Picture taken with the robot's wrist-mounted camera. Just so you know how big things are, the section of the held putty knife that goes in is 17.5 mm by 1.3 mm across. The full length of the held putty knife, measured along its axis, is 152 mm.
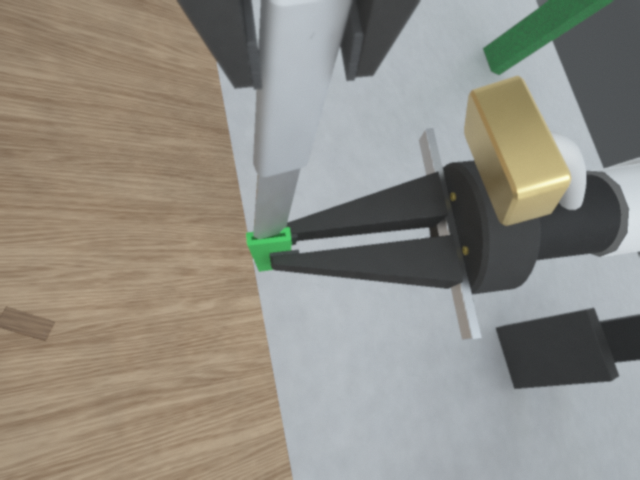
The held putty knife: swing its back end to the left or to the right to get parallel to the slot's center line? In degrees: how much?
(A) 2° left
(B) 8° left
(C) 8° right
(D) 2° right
B
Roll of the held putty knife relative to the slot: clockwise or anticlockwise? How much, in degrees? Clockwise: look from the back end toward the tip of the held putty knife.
anticlockwise, 13°
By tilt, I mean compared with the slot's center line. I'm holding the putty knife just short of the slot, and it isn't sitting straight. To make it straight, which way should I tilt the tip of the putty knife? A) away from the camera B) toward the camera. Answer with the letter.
A
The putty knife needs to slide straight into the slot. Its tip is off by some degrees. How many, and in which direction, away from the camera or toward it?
4 degrees, toward the camera.
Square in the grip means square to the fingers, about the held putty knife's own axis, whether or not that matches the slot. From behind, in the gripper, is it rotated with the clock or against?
against
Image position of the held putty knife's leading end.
[269, 236]
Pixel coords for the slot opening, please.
[268, 236]
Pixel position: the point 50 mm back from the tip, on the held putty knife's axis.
[275, 193]
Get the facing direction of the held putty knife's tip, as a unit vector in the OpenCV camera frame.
[-0.16, 0.35, 0.92]
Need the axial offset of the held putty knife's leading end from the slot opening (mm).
1.0 mm
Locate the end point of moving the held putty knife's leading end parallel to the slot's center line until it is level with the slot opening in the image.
[269, 236]
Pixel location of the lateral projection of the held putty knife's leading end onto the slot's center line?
[268, 235]
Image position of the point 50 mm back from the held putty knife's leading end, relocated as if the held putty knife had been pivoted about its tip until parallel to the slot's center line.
[261, 203]
